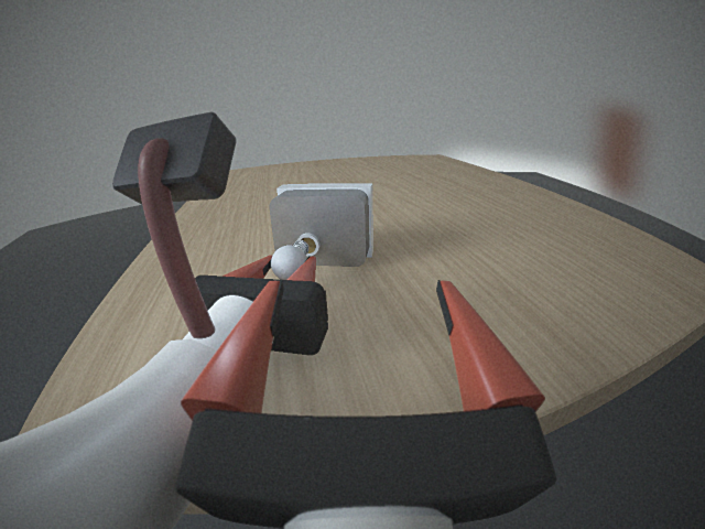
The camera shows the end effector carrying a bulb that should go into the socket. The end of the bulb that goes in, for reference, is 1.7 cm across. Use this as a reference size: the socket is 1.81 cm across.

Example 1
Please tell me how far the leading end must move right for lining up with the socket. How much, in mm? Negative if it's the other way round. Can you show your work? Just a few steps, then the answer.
Leading end at (301, 247), socket at (307, 245)
Gap along the axis ≈ 13.0 mm
Pushed straight in, it lands at (305, 242)
Its miss has a component of 2.2 px left
Scale that way ≈ 0.94 px/mm
Offset = 2.2 / 0.94 = 2.3 mm
Answer: 2.3

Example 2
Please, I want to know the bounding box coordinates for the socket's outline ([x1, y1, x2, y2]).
[299, 237, 316, 253]

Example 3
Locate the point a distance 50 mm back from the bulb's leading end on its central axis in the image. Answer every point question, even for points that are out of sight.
(284, 270)

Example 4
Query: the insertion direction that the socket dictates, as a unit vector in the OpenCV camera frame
[0.17, -0.44, 0.88]

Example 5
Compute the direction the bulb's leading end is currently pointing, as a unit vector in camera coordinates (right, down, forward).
[0.17, -0.44, 0.88]

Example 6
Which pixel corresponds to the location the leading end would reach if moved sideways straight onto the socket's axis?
(303, 250)

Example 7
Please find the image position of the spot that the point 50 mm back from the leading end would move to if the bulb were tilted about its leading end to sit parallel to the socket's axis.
(284, 270)
